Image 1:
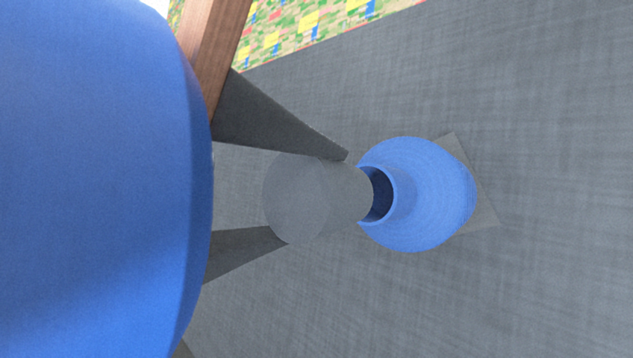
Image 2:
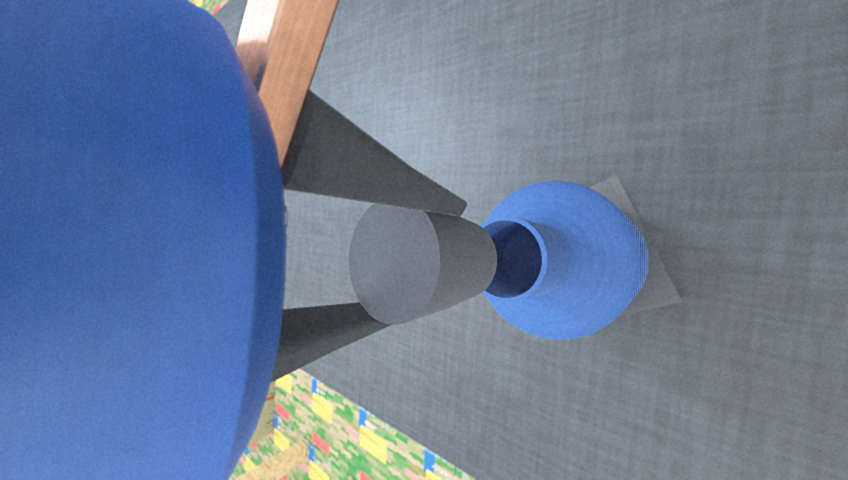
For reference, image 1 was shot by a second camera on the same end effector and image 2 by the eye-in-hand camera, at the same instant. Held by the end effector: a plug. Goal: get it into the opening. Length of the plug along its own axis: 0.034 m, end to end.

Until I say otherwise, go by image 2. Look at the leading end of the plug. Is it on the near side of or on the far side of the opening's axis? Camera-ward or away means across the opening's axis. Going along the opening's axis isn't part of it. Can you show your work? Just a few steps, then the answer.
Image 2: leading end at (461, 259), opening at (502, 258)
Image 1: leading end at (346, 194), opening at (366, 194)
Let g be the gap along the axis, d the offset away from image 2's camera, and s the offset downward in image 2
s ≈ 0.1 mm
In image 2 it looks 13.7 mm out along the axis: 0.42 g + 0.91 d = 13.7
In image 1 it looks 8.8 mm out along the axis: 0.45 g - 0.89 d - 0.01 s = 8.8
Solving: g = 25.8 mm, d = 3.2 mm
Answer: Far side
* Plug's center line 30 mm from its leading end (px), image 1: (300, 195)
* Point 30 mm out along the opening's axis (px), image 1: (335, 194)
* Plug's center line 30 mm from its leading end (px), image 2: (400, 259)
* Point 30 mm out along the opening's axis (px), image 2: (462, 259)
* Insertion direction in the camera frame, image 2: [0.62, 0.06, 0.79]
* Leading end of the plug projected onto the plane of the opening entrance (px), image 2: (495, 259)
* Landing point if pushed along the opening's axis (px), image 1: (371, 193)
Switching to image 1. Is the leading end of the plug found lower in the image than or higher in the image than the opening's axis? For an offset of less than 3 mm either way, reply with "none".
none
